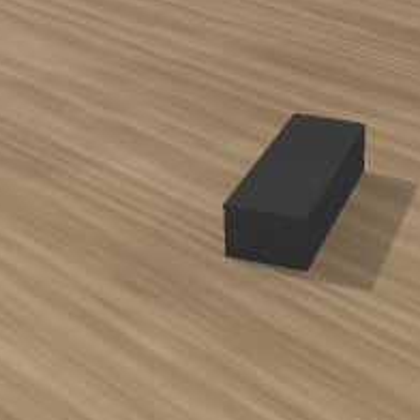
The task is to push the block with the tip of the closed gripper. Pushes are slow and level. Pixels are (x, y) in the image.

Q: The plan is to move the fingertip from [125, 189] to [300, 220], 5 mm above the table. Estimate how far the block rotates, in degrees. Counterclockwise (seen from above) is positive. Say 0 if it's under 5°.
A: 37
